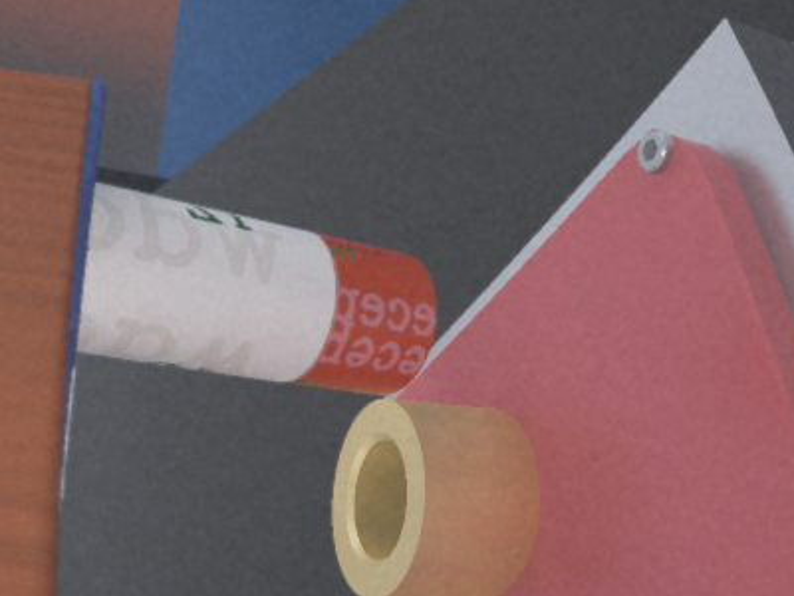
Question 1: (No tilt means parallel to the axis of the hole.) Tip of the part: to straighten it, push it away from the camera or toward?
Toward
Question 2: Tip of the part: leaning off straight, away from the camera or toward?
Away
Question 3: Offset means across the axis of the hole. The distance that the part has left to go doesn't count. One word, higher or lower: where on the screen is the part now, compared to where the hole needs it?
higher
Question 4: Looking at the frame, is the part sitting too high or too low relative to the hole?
Too high
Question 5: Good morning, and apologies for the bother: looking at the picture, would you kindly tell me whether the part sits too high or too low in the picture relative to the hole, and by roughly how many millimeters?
Too high, by 24.5 mm
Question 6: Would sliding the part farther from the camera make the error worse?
No
